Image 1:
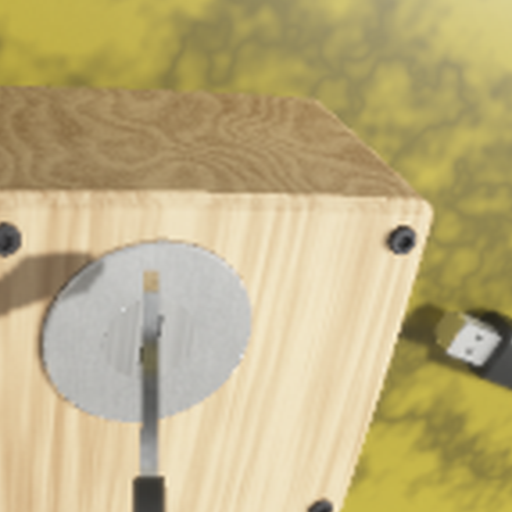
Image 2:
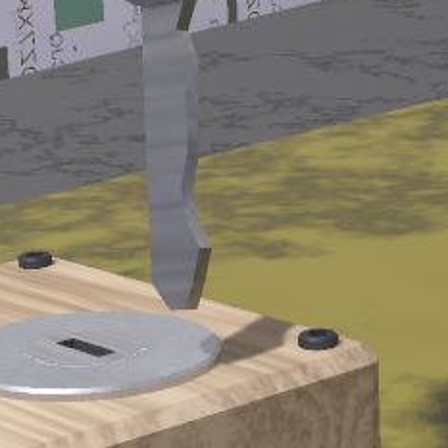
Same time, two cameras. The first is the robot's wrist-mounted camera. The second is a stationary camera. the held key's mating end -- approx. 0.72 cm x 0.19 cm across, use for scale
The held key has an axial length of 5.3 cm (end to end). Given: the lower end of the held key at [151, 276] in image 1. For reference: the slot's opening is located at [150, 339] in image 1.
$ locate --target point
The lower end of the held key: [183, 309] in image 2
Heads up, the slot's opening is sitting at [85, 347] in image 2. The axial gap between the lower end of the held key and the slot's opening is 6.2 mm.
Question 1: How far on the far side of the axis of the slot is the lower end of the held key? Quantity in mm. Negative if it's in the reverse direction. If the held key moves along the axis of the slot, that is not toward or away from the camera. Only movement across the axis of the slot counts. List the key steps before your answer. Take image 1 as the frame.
Image 1: tip at [151, 276], slot at [150, 339]
Image 2: tip at [183, 309], slot at [85, 347]
Let g be the gap along the axis, d the offset away from image 1's camera, and s the offset to the right in image 1
s ≈ 3.3 mm
In image 1 it looks -7.1 mm out along the axis: 0.6 g + 0.8 d - 0.02 s = -7.1
In image 2 it looks 3.3 mm out along the axis: 0.96 g + 0.13 d - 0.26 s = 3.3
Solving: g = 6.1 mm, d = -13.4 mm
=> -13.4
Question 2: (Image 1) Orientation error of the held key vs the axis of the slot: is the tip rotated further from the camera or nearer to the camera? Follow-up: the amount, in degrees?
nearer, 7°
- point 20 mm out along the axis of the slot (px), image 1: [188, 433]
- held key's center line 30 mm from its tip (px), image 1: [149, 482]
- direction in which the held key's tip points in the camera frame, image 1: [0.01, -0.76, 0.66]
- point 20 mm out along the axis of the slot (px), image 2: [74, 168]
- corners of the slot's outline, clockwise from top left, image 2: [55, 343], [73, 338], [117, 352], [98, 357]
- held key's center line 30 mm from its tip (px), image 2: [172, 24]
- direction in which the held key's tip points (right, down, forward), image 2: [0.04, 1.00, -0.01]
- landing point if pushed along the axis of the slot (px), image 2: [186, 366]
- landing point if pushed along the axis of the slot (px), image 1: [139, 252]
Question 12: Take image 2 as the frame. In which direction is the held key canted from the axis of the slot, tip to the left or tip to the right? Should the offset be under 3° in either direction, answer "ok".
ok
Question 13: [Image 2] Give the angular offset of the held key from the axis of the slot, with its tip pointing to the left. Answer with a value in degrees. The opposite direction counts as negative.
+1
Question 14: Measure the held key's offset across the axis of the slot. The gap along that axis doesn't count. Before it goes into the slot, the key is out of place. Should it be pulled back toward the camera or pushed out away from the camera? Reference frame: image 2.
Pushed out
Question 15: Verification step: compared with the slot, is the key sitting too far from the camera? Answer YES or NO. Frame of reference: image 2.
NO
